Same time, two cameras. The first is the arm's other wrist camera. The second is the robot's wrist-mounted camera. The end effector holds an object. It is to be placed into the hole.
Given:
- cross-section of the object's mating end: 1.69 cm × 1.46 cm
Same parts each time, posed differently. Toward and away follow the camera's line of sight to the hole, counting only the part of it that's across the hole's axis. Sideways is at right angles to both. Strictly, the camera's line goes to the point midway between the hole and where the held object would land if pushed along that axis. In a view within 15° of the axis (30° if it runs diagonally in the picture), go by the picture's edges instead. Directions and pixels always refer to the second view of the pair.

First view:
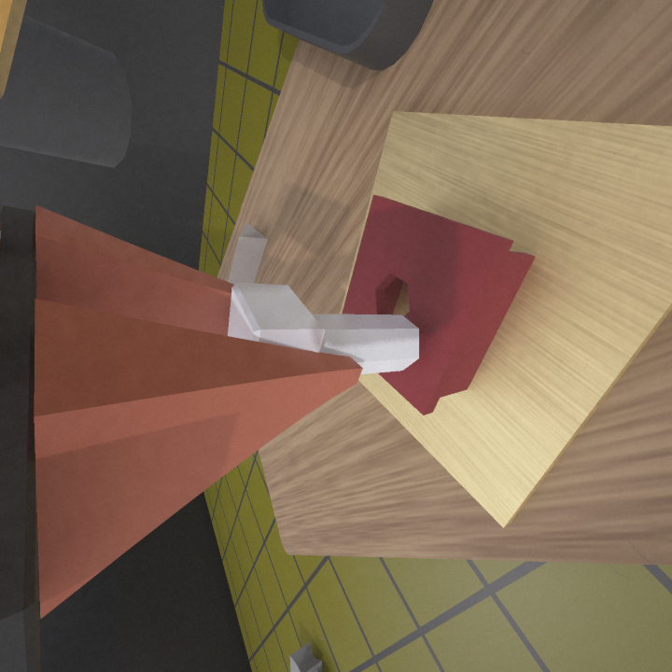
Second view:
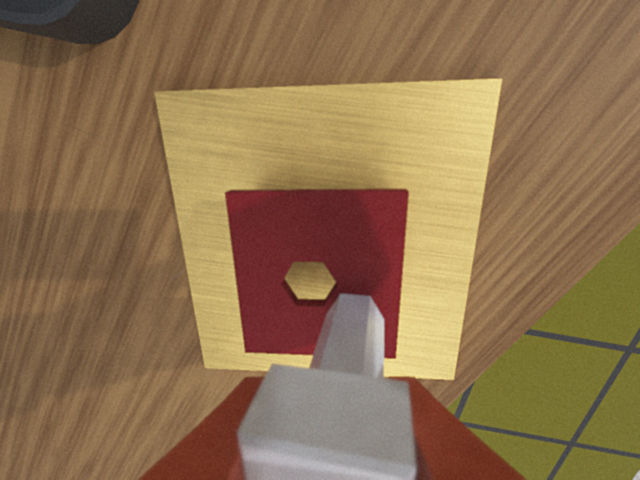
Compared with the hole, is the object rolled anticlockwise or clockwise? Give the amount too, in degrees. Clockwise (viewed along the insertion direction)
0°
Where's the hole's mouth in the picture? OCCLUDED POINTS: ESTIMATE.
(309, 284)
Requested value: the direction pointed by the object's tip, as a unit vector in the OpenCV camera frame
[0.20, -0.33, 0.92]
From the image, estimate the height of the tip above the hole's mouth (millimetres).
4.5 mm

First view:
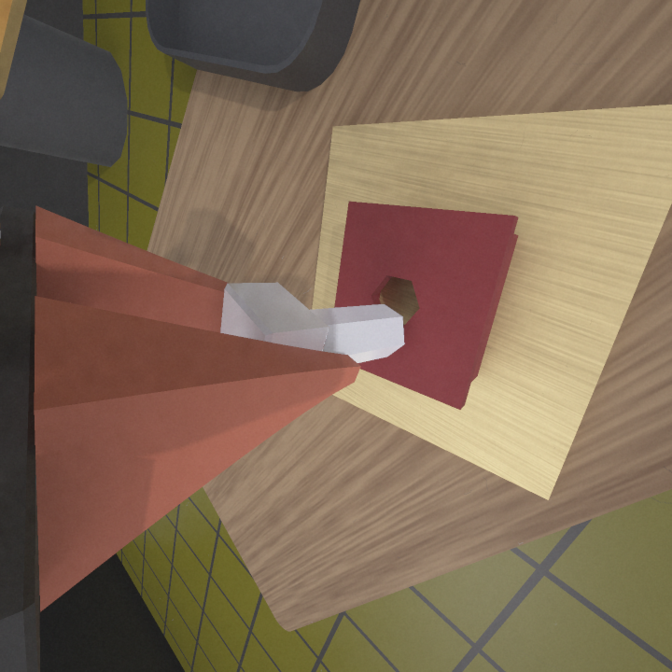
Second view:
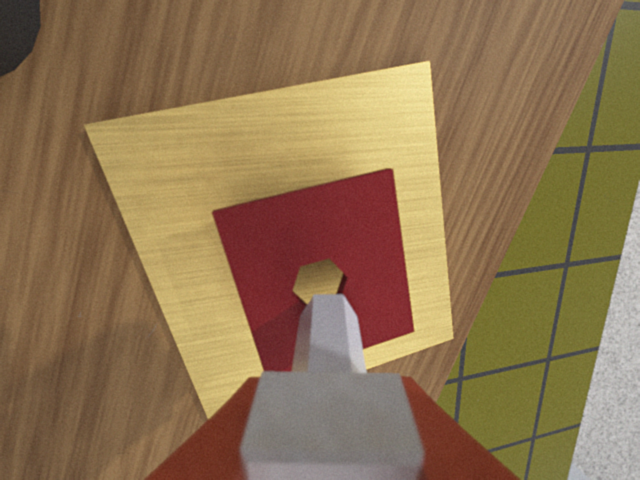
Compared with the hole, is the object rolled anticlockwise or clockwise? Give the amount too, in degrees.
clockwise, 12°
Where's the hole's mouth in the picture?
(320, 285)
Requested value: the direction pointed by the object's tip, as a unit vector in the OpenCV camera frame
[0.02, -0.33, 0.95]
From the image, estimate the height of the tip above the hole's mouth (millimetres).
2.2 mm

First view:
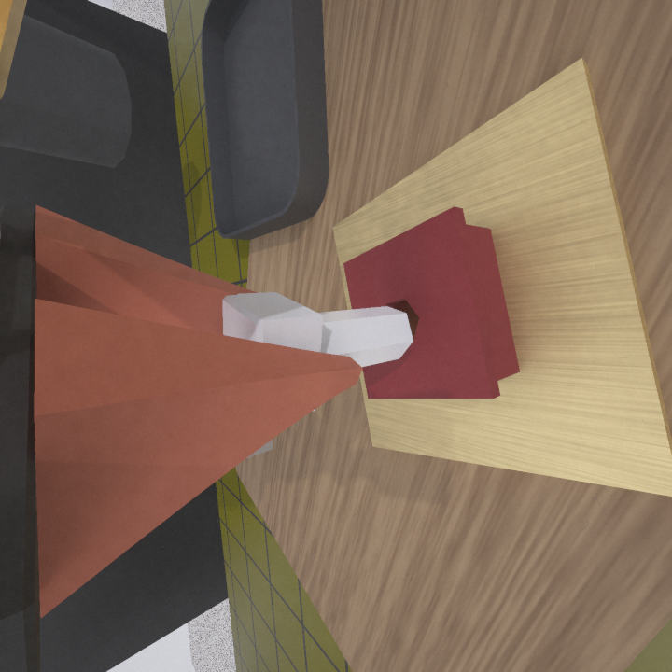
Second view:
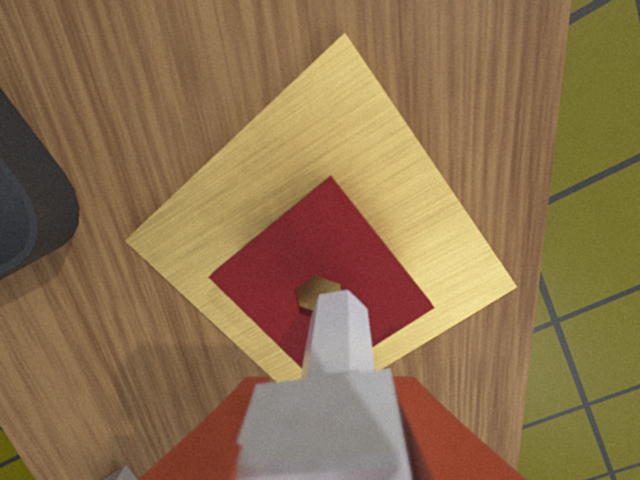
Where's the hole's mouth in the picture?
(318, 299)
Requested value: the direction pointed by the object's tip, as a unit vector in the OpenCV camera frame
[0.08, -0.36, 0.93]
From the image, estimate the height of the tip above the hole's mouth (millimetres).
9.5 mm

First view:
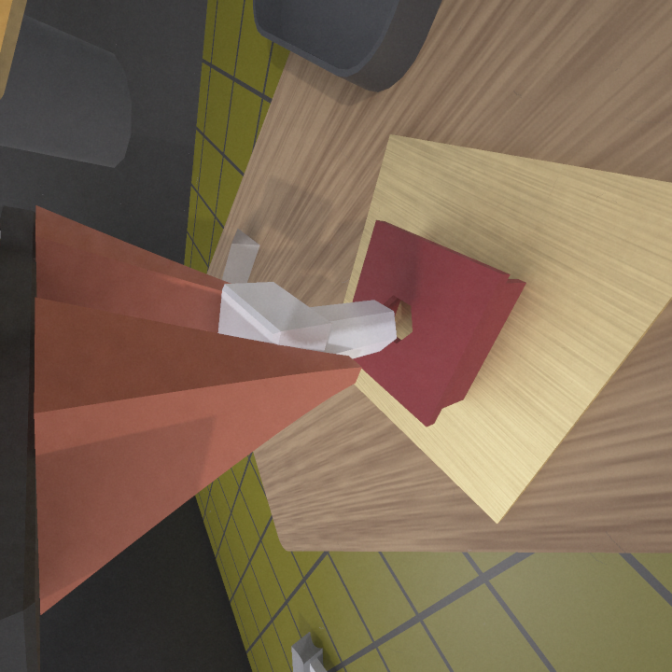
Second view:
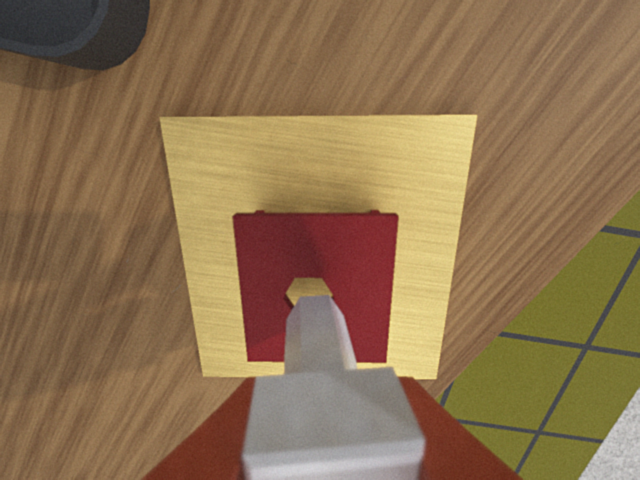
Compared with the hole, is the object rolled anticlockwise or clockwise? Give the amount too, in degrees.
anticlockwise, 1°
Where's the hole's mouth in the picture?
(308, 298)
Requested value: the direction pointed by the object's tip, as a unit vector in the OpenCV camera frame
[-0.08, -0.31, 0.95]
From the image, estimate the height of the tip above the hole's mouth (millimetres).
11.2 mm
